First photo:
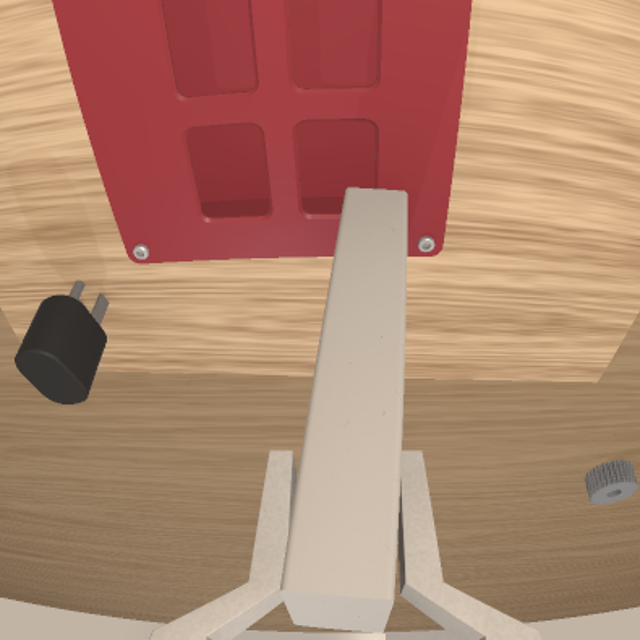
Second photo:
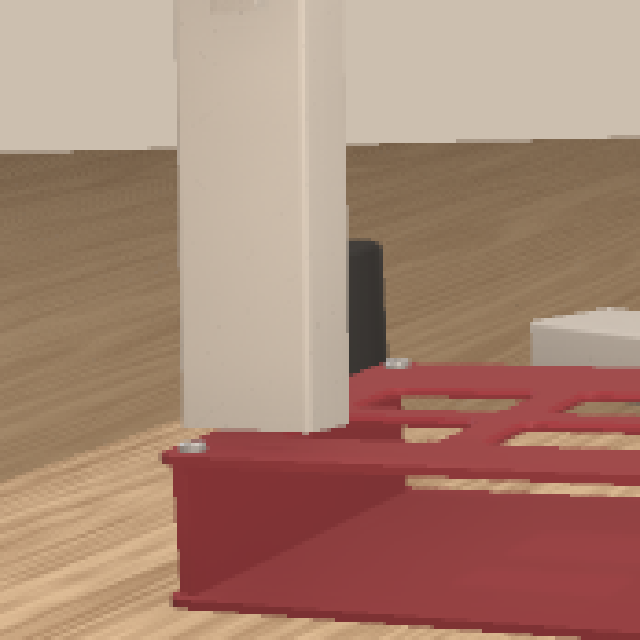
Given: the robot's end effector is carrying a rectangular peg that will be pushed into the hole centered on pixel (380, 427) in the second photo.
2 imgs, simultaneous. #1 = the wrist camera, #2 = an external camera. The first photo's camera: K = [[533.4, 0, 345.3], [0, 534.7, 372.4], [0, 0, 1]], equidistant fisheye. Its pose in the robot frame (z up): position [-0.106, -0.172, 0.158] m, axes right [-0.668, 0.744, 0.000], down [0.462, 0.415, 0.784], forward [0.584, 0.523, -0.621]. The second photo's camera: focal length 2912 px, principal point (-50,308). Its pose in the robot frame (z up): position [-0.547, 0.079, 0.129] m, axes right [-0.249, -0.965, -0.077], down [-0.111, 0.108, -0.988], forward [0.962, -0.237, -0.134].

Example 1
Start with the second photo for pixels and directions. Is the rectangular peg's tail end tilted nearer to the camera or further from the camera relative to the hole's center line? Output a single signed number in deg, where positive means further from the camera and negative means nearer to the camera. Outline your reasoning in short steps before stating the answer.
If it were straight, the rectangular peg would be seen about 80° from end-on
It's seen about 84° from end-on
Its tail end leans 84 - 80 = 4° further from the camera, so its leading end points nearer to the camera
Answer: 4
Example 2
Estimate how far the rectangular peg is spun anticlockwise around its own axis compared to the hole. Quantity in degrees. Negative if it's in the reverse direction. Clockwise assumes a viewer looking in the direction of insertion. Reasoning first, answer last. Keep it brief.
Across its leading end, its midline runs from (202,422) to (331,428)
Matched to the hole, that would run from (201,422) to (331,428)
So it's rolled about 1° clockwise
Answer: -1
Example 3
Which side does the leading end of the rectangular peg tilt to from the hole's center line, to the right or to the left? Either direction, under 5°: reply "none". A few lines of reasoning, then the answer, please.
Leading end at (265,425)
50 mm back along its center line: (261,157)
If it were straight, that would be at (248,159)
The difference has a component of 12.5 px to the right
At about 5.45 px/mm, that's 12.5 / 5.45 = 2.3 mm
Its tail end leans asin(2.3 / 50) = 3° that way, so its leading end points to the left
Answer: none
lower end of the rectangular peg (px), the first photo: (374,227)
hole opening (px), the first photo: (336,171)
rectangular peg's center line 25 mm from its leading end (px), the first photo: (369,284)
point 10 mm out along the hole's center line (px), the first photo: (336,190)
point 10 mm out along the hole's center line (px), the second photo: (377,375)
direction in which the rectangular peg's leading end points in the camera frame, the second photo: [0.02, 1.00, 0.06]
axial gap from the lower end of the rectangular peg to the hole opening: 2.0 mm
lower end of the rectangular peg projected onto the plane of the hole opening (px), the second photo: (266,435)
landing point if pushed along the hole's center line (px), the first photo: (374,224)
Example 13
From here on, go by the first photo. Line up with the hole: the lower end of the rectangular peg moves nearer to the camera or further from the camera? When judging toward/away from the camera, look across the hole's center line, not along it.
nearer
